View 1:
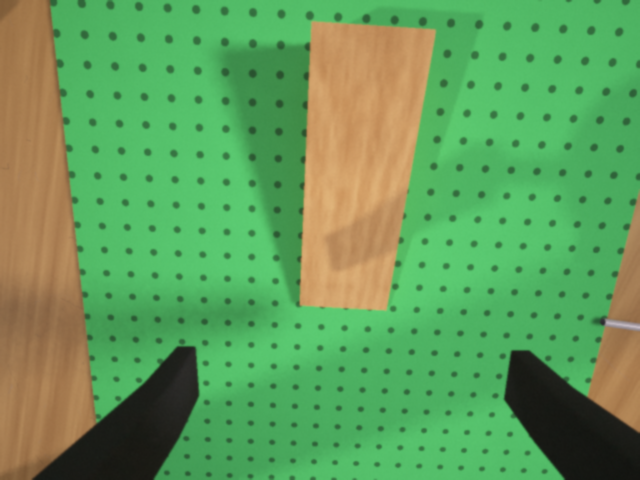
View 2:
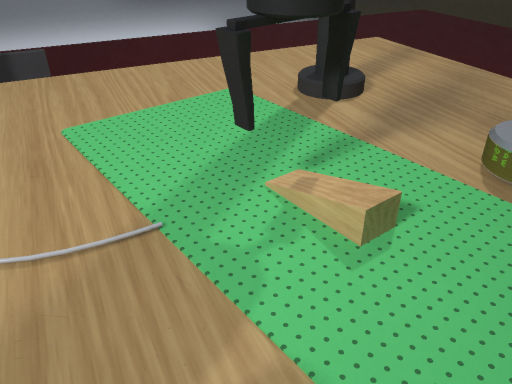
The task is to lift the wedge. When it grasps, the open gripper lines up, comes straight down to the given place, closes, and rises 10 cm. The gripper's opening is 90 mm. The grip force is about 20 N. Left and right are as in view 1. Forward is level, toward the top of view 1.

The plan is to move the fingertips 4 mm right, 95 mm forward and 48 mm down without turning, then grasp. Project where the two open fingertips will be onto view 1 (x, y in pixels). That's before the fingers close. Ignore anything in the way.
[229, 52] and [486, 55]

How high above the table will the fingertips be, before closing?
16 mm

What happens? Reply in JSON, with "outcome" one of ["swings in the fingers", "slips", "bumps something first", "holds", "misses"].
{"outcome": "holds"}

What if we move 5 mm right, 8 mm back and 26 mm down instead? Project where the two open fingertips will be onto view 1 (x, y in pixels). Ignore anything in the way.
[234, 349] and [483, 351]
